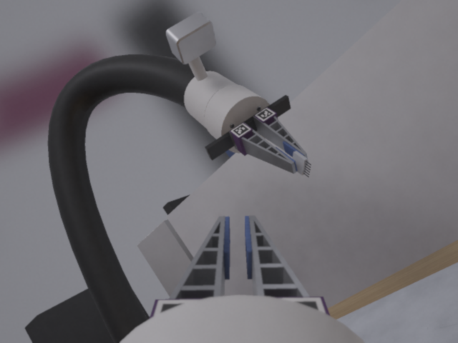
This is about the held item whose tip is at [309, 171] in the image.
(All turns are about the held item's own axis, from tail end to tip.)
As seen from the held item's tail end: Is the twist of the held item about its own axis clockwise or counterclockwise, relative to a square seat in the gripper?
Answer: Counterclockwise
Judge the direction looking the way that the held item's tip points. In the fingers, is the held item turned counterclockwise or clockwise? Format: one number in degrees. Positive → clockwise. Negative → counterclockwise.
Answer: -19.5
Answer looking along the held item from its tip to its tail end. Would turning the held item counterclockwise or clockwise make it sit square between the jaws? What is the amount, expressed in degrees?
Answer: 19.5° counterclockwise
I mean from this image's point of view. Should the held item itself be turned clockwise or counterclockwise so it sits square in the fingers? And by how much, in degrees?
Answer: 19.5° counterclockwise
